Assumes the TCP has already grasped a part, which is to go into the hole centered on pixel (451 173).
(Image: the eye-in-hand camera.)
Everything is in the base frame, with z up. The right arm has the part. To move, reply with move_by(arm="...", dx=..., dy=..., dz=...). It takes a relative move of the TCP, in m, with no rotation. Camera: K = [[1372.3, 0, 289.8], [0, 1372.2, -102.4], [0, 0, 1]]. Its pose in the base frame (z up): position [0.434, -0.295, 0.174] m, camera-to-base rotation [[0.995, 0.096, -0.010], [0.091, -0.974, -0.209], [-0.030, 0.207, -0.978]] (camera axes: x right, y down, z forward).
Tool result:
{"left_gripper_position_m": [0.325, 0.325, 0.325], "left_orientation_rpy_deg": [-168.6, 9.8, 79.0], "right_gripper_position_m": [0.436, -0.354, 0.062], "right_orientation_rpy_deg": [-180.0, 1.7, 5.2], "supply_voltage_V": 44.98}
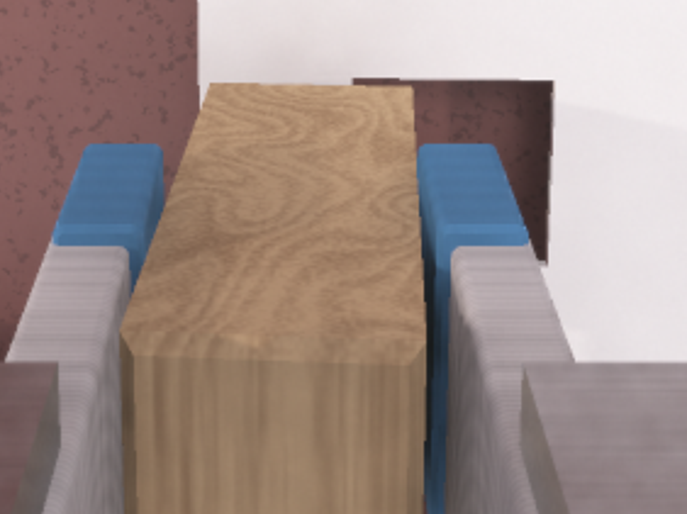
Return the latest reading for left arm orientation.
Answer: [-168.6, 9.8, 79.0]
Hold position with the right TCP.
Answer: move_by(arm="right", dx=0.000, dy=0.000, dz=0.000)
